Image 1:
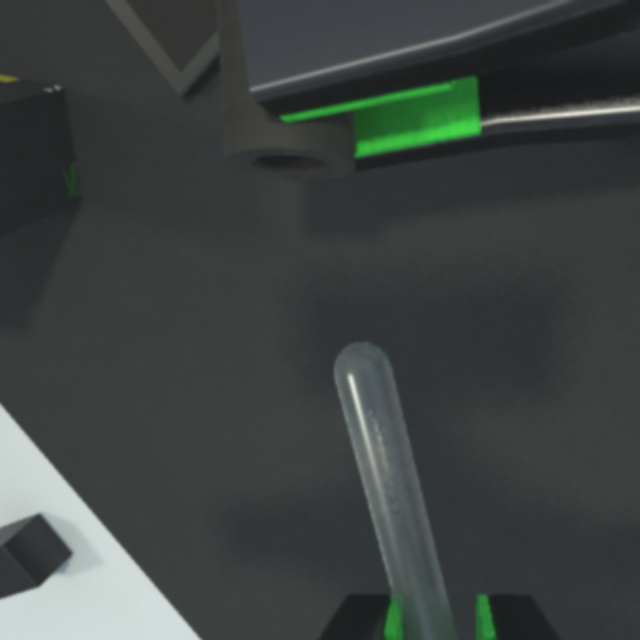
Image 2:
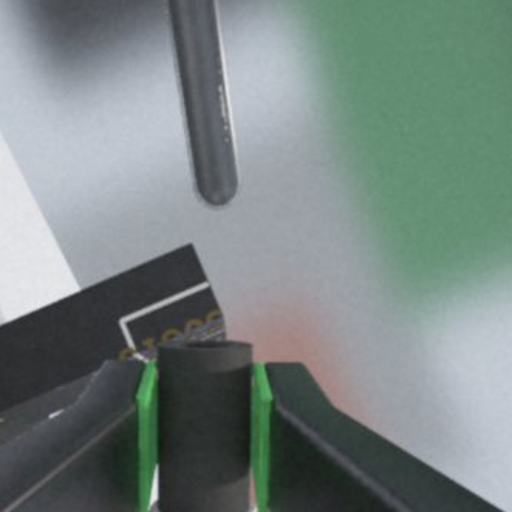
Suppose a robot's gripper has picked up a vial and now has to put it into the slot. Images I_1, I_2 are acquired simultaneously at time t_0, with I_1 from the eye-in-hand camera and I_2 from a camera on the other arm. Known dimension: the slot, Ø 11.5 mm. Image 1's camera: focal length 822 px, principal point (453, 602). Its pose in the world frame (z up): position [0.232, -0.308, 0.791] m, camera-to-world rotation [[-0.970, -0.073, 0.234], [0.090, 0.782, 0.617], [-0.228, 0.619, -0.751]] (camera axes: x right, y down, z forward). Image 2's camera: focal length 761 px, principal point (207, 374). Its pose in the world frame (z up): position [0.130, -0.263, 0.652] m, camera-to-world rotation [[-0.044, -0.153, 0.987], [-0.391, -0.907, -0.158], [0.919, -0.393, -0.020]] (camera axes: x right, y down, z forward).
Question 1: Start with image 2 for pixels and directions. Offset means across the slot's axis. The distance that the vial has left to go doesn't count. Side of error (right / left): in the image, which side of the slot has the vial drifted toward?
Right
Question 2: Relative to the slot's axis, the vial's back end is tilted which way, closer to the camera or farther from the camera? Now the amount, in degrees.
closer, 12°
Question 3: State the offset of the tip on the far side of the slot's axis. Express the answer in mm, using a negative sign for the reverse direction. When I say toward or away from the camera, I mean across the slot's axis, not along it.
-11.4
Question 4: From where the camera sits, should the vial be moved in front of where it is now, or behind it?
behind
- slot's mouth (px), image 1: (291, 165)
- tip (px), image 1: (355, 343)
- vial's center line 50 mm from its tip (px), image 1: (423, 610)
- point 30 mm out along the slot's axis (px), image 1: (298, 354)
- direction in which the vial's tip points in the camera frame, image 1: [-0.22, -0.90, -0.37]
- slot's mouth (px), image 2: (205, 344)
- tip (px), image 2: (221, 209)
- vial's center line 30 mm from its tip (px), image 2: (197, 46)
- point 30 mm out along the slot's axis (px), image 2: (206, 204)
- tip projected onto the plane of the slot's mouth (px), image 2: (219, 350)
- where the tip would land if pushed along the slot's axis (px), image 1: (351, 157)
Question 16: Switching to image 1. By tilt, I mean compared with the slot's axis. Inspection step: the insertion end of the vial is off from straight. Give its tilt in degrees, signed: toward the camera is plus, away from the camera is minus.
5°
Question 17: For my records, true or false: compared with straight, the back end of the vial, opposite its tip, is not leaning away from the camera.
False
